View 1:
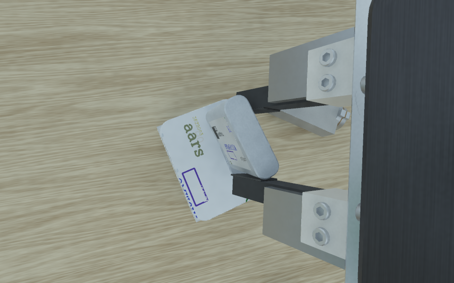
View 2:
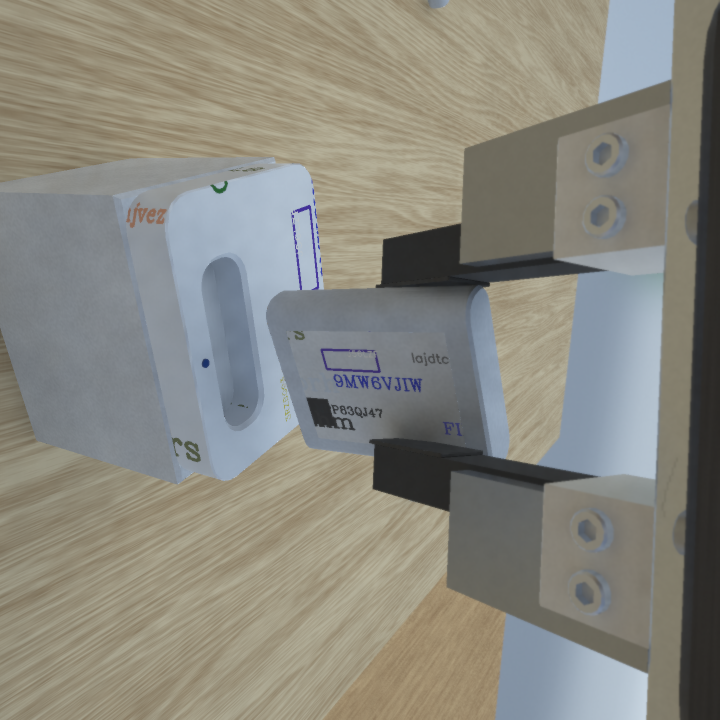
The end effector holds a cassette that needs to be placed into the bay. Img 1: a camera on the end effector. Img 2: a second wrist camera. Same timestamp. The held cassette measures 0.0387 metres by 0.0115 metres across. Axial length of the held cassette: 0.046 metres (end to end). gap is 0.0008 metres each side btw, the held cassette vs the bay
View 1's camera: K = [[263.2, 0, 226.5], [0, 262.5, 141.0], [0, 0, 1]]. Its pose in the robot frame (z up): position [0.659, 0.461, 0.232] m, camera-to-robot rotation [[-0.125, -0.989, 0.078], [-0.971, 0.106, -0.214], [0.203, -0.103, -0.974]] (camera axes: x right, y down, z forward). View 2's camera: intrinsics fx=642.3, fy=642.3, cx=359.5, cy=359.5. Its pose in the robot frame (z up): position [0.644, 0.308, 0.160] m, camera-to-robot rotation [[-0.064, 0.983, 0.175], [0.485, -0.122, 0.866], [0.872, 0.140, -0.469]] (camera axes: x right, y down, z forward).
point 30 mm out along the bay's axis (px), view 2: x=349, y=364
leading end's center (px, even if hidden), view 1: x=226, y=138
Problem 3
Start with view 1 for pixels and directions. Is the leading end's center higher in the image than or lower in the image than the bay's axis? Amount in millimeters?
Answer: higher, 4 mm
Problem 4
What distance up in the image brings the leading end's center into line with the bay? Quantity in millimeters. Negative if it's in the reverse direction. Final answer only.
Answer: -4
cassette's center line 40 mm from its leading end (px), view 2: x=463, y=381
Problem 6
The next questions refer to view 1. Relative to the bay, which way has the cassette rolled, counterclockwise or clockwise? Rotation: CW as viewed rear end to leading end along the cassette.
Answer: counterclockwise
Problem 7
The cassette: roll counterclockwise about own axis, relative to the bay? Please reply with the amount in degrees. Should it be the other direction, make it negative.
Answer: 6
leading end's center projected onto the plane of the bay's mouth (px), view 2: x=252, y=364
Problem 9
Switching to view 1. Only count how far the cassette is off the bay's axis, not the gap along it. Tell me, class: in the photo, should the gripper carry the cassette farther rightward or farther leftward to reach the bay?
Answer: It should carry it farther rightward.
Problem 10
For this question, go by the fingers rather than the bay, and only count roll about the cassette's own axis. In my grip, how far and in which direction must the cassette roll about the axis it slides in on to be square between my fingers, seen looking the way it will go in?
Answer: 30° clockwise
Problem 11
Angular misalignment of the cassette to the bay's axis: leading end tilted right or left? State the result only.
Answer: left
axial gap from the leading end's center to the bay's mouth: 13 mm
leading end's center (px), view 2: x=298, y=372
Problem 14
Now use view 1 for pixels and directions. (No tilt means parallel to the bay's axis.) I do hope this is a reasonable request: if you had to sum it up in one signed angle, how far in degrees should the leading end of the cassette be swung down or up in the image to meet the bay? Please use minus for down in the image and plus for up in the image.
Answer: -6°
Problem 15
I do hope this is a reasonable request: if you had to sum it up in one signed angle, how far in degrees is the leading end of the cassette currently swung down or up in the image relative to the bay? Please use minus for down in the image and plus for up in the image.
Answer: +6°
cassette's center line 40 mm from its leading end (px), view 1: x=248, y=137
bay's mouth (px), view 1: x=232, y=147
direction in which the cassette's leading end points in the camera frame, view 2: [-0.86, -0.03, 0.52]
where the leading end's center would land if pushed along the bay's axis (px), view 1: x=222, y=140
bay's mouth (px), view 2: x=235, y=345
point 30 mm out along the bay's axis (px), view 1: x=245, y=143
